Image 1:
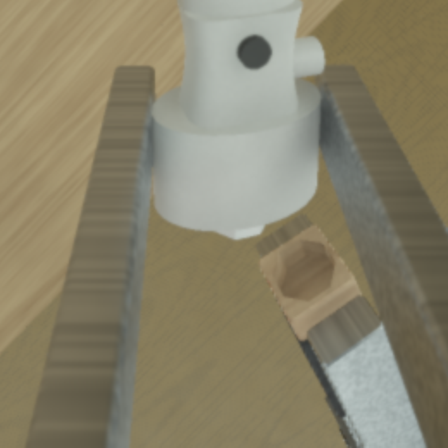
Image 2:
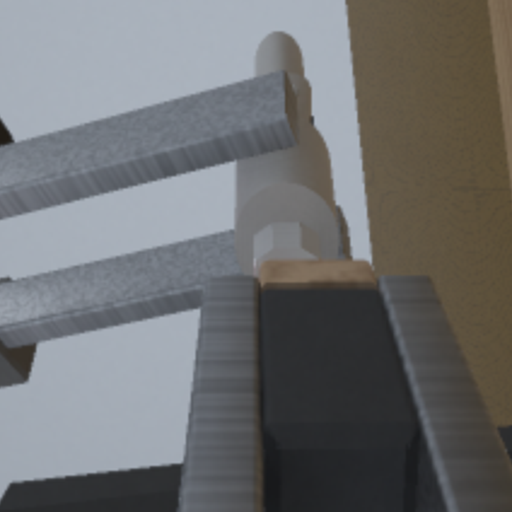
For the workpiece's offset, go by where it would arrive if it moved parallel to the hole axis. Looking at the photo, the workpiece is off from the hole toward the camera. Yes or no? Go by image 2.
No
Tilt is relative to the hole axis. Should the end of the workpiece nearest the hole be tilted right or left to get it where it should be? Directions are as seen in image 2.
right
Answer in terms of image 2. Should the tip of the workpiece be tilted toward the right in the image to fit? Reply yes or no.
yes
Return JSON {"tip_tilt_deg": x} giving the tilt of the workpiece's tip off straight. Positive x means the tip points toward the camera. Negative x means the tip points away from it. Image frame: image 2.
{"tip_tilt_deg": -23}
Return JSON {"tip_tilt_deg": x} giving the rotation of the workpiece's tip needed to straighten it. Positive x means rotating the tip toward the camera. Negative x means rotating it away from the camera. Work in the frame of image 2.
{"tip_tilt_deg": 23}
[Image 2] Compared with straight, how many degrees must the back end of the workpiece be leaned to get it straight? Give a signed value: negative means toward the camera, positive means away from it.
+23°
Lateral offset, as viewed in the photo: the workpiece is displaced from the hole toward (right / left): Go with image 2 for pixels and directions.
Left
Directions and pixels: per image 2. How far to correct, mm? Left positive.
-3.9 mm
